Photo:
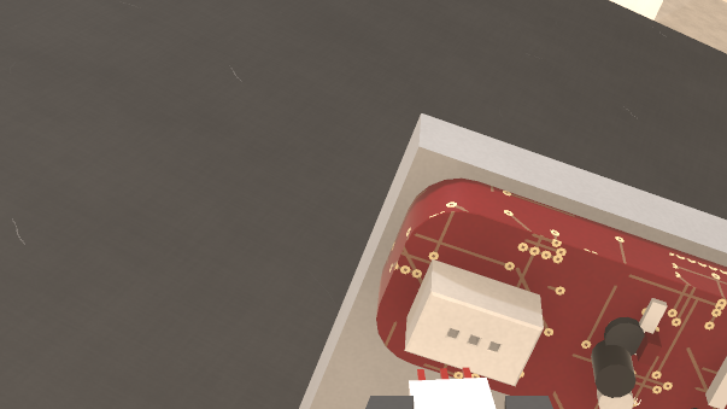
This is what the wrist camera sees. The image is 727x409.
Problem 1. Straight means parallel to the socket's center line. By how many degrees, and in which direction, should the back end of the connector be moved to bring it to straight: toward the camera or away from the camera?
15.8°, away from the camera
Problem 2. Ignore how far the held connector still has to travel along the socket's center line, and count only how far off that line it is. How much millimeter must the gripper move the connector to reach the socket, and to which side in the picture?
5 mm to the right
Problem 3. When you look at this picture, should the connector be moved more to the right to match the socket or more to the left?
right
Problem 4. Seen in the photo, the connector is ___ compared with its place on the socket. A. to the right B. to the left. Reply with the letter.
B
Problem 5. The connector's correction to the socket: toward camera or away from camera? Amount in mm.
Toward camera, 2 mm.
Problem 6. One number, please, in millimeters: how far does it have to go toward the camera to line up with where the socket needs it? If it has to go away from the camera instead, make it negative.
+2 mm
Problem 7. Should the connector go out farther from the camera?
No
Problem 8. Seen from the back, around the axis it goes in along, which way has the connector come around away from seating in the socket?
Counterclockwise
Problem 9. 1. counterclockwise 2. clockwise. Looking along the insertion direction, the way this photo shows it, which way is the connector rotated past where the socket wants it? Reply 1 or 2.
1
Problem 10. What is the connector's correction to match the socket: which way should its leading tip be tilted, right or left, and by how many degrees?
Right, 5.0 degrees
